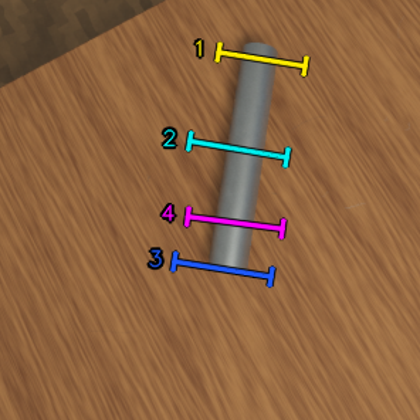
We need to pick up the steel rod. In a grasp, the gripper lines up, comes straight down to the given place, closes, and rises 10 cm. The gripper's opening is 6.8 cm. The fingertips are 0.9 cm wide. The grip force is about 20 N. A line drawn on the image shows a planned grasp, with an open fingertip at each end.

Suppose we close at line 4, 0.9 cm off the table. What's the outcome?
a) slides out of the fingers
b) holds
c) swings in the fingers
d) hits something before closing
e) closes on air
c
